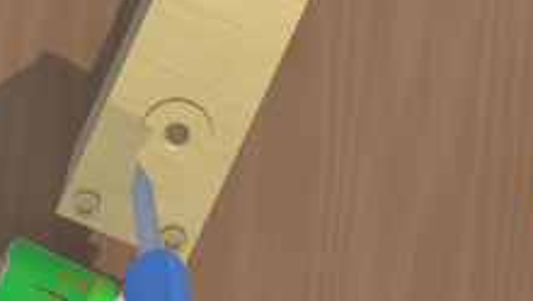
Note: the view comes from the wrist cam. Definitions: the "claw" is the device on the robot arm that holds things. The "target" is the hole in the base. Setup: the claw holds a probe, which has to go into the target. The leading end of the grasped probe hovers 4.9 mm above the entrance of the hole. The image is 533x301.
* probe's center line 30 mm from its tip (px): (153,273)
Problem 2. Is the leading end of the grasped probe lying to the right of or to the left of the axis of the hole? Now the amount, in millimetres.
left, 7.7 mm
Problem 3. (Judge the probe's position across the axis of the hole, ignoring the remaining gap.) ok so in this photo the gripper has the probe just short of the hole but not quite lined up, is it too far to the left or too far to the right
too far to the left
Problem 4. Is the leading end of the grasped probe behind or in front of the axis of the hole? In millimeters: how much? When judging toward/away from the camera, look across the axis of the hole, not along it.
behind, 4.3 mm
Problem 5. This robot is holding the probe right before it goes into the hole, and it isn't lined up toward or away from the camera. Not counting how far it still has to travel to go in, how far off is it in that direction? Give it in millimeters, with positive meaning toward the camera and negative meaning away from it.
-4.3 mm
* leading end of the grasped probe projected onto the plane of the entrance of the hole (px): (141,150)
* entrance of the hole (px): (176,136)
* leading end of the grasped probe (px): (138,165)
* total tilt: 12°
